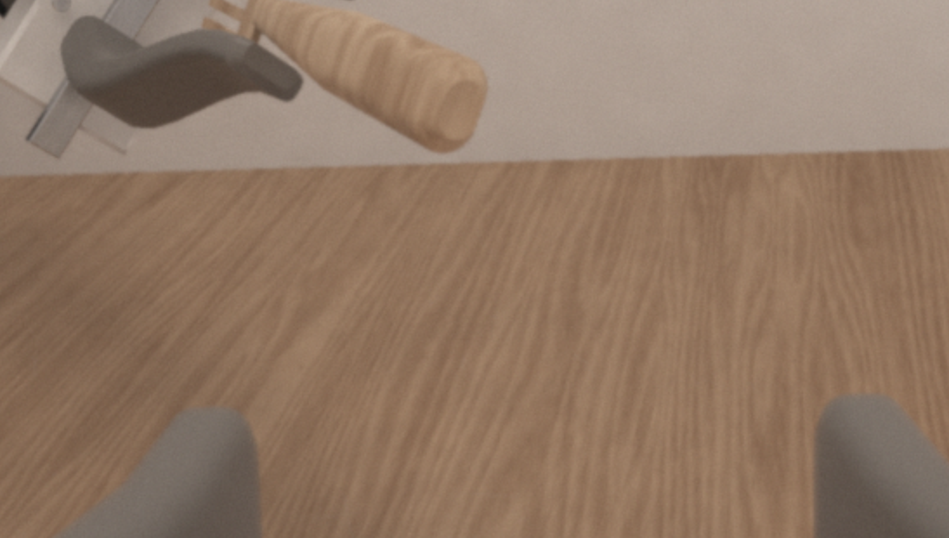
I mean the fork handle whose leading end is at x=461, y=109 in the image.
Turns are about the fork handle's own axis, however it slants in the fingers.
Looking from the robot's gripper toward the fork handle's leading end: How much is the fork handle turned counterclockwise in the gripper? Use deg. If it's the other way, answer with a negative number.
-15

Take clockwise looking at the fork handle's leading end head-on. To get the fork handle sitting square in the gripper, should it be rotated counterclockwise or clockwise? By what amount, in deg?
15° clockwise
